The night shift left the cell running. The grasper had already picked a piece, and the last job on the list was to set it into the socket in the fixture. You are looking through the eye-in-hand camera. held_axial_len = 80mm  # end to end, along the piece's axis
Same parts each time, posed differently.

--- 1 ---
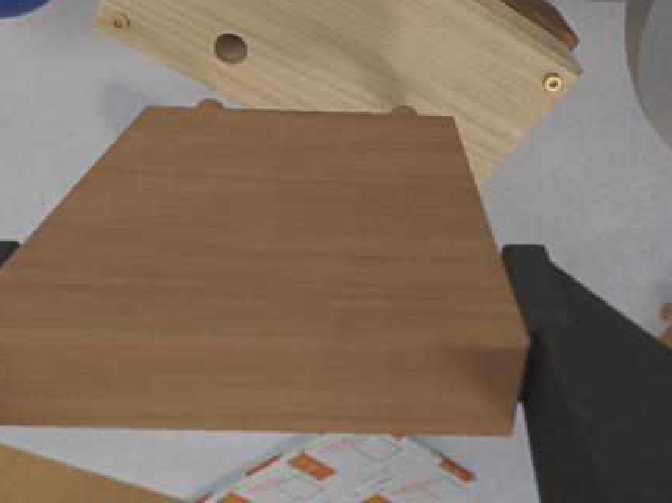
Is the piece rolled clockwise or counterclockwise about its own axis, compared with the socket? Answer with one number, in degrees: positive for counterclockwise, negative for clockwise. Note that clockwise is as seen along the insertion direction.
30.1
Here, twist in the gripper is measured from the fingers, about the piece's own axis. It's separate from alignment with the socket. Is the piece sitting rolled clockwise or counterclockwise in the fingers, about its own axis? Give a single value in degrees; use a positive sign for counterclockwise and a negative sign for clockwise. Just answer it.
-1.4
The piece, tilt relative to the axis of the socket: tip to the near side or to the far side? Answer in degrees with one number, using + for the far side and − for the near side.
8.4
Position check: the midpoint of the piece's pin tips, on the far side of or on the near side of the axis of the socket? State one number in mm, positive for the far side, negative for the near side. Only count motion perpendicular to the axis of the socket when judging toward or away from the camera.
3.6
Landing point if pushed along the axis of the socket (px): (308, 107)

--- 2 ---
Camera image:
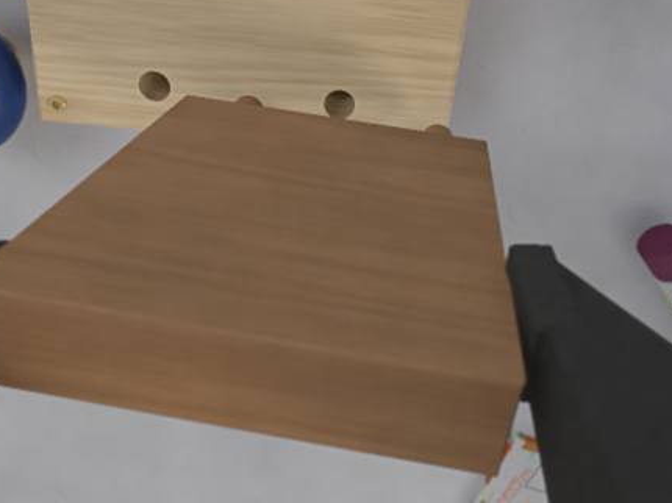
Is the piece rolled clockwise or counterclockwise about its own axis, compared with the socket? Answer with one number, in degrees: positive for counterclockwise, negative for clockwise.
-0.7
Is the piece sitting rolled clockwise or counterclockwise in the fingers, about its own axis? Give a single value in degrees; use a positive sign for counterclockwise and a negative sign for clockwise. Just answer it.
-6.1
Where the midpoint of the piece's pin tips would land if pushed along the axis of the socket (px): (343, 111)

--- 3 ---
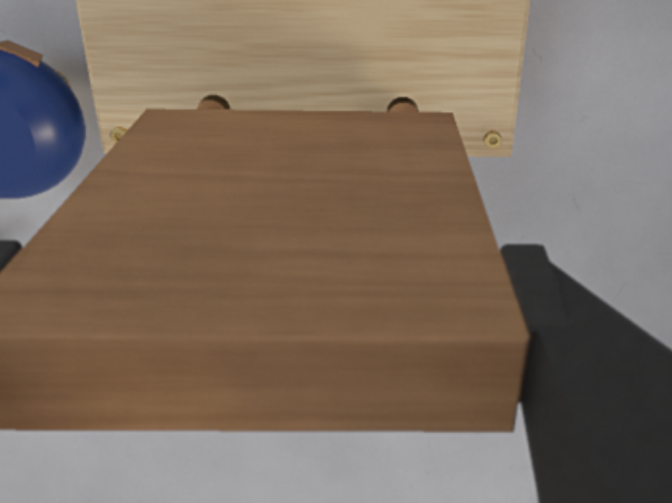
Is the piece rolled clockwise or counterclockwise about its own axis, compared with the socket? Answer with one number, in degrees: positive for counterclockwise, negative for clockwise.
0.0
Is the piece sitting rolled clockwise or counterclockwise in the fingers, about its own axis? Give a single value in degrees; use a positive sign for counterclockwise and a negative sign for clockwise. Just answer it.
0.0
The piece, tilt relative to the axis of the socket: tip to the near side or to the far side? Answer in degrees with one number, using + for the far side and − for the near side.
0.0
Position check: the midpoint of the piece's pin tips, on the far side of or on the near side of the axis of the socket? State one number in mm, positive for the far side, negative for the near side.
0.0
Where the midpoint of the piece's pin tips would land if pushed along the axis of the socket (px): (308, 110)
